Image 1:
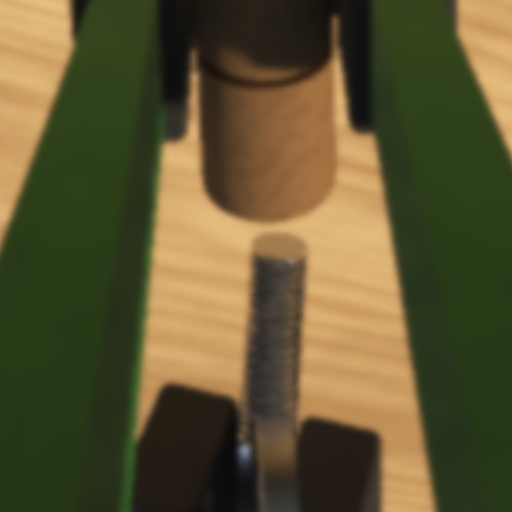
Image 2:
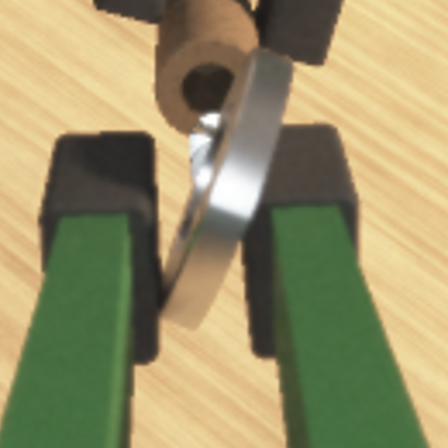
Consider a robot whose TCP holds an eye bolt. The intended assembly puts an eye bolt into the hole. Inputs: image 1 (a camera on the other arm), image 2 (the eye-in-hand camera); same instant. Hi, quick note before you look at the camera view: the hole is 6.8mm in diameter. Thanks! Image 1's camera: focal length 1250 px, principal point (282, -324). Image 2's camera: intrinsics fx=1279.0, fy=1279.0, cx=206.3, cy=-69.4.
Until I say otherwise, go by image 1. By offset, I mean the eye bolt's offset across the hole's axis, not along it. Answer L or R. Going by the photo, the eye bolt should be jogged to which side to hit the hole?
L
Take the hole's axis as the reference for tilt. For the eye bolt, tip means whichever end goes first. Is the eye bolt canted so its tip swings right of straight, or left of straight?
Right
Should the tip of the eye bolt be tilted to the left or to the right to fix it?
The tip should be tilted to the left.
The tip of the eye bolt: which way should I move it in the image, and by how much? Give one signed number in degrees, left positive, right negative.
5°
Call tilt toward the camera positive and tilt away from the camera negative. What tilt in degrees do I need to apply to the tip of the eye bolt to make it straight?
+16°
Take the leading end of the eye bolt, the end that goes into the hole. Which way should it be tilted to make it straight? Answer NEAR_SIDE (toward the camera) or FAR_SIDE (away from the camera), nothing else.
NEAR_SIDE
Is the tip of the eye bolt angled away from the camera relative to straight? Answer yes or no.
yes
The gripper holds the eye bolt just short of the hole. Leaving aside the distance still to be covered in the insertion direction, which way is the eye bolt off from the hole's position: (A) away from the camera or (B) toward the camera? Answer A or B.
A
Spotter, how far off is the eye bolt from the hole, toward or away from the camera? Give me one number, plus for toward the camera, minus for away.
-2 mm
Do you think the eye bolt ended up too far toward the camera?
No
